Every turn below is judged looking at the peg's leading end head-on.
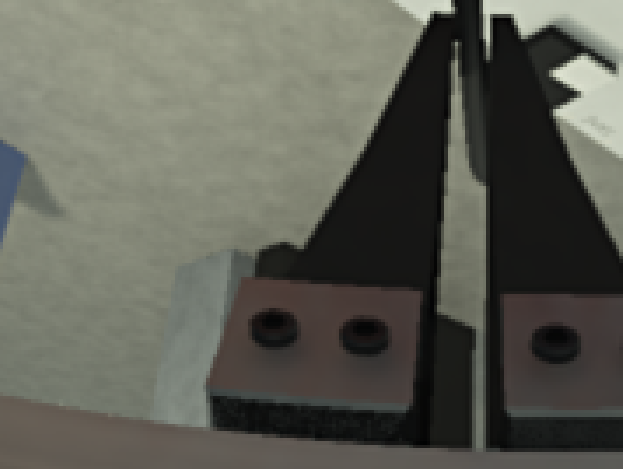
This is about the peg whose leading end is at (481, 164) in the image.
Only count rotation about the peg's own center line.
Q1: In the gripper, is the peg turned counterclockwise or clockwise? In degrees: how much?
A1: 16° clockwise
